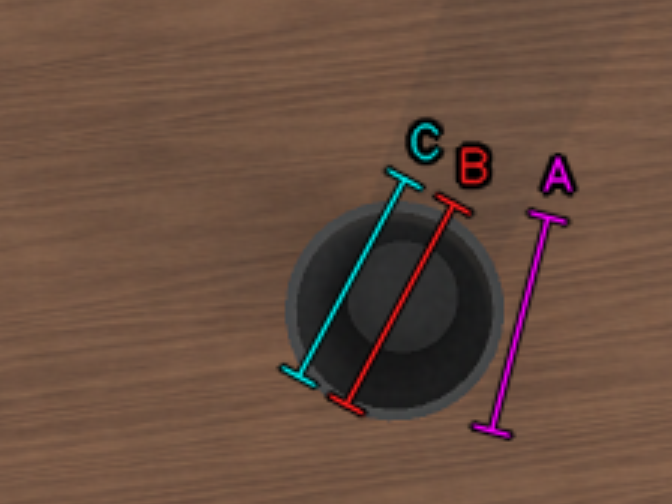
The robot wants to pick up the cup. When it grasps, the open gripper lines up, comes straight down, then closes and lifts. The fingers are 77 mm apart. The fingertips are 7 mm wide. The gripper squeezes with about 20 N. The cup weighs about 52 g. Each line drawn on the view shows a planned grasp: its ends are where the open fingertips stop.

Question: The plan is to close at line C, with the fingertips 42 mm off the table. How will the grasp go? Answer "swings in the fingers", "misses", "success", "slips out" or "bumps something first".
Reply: success
